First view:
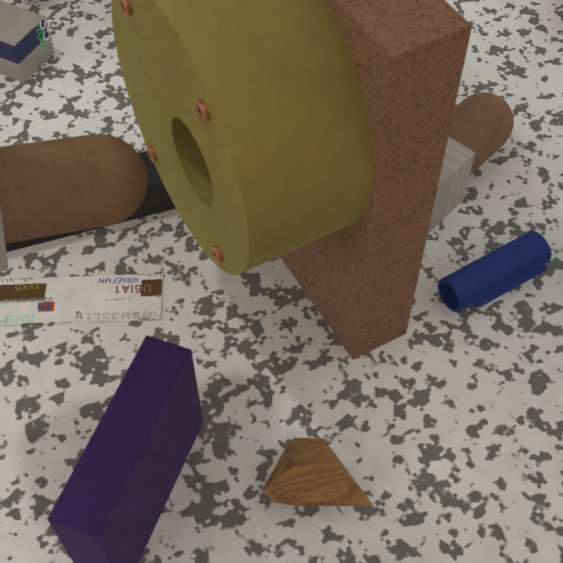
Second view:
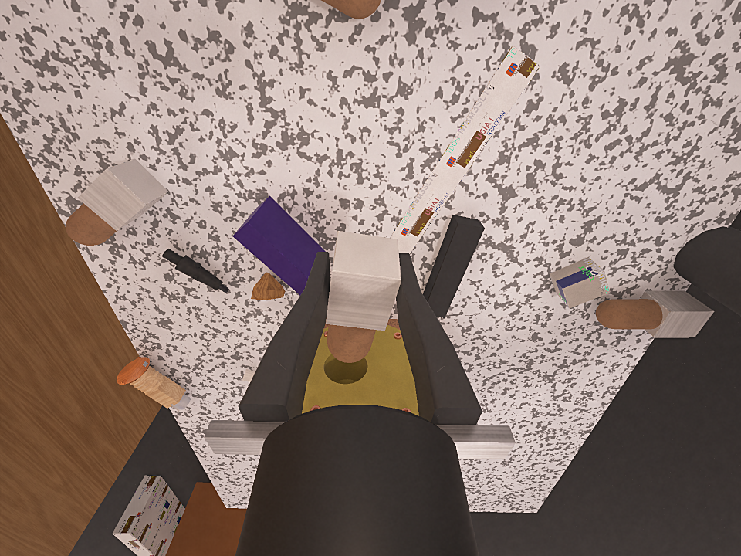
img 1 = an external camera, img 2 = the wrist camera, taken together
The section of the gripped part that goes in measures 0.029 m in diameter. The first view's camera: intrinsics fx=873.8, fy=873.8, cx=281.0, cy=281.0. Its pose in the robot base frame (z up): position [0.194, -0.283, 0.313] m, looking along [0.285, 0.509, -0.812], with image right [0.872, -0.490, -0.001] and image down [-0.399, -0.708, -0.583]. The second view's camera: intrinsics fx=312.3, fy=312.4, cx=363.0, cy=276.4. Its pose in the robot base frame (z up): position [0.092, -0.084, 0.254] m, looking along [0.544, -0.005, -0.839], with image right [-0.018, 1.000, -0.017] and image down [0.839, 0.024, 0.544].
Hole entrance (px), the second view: (345, 365)
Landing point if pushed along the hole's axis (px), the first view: (190, 155)
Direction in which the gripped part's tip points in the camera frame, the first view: [0.92, -0.19, 0.34]
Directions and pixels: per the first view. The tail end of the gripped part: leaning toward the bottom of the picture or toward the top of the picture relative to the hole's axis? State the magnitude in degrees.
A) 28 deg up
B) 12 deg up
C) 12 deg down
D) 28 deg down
B
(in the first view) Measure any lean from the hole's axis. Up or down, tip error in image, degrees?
Down 12°
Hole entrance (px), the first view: (192, 162)
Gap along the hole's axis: 16 mm
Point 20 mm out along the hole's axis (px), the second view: (345, 345)
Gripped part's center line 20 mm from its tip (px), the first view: (82, 183)
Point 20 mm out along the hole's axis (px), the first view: (136, 184)
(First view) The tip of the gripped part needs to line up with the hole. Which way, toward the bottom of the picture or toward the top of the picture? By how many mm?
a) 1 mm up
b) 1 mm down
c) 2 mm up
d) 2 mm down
d
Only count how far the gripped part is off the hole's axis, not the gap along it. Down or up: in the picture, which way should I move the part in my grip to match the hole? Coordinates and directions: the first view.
down
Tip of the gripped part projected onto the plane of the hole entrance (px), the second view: (347, 368)
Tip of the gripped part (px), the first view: (145, 173)
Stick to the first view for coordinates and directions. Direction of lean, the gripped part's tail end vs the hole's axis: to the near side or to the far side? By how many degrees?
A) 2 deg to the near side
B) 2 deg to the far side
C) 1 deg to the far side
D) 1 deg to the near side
A
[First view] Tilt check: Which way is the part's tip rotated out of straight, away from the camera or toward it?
The tip is rotated 2° away from the camera.
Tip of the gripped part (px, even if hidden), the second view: (347, 352)
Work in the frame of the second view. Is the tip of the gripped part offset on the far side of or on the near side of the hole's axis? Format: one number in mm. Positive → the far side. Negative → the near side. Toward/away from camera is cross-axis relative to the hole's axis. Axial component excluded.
-2
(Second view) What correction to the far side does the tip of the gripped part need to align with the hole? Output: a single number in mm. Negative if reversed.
2
